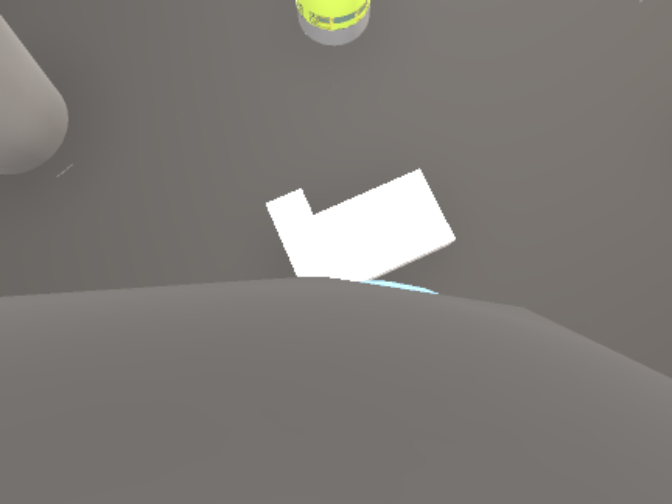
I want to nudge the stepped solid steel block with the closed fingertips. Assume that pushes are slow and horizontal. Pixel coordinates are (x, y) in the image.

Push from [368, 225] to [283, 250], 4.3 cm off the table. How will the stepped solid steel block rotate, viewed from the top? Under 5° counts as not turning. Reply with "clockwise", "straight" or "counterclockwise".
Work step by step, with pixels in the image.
In the image, it goes mostly left.
The center of mass is at [345, 242]. Projected to the push's height, it's at [346, 232].
The push's line passes through the center of mass.
Pushing left, through the center of mass, slides it with almost no turn.
Answer: straight
